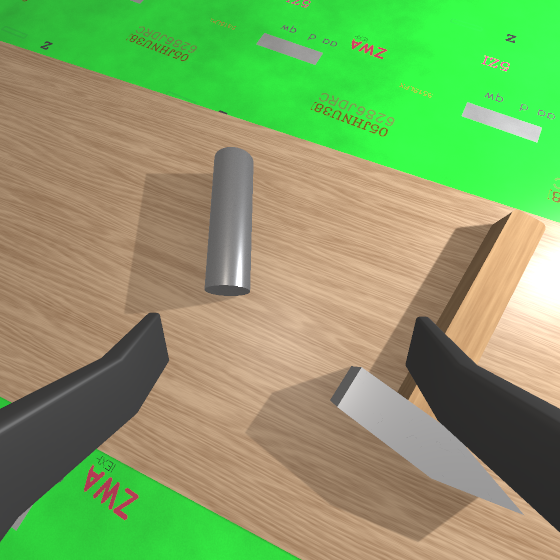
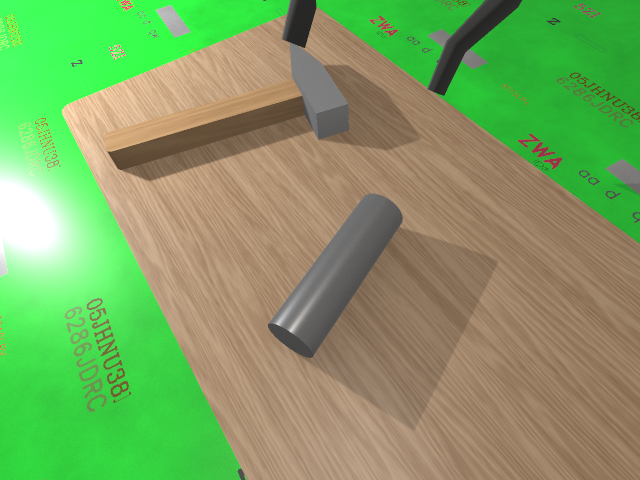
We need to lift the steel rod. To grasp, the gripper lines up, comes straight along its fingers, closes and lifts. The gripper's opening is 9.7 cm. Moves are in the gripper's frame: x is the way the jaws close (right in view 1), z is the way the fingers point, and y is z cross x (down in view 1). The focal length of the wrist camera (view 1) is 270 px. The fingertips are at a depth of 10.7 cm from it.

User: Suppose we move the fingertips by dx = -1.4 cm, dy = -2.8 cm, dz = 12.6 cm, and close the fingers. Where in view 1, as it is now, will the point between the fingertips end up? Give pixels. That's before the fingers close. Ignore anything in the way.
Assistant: (269, 212)

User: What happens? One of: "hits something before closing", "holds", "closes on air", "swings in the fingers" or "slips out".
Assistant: holds

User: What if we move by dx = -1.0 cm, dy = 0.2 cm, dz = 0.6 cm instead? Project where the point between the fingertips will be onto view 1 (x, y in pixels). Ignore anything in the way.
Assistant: (263, 336)

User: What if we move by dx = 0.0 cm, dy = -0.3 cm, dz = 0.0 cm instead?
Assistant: (286, 334)
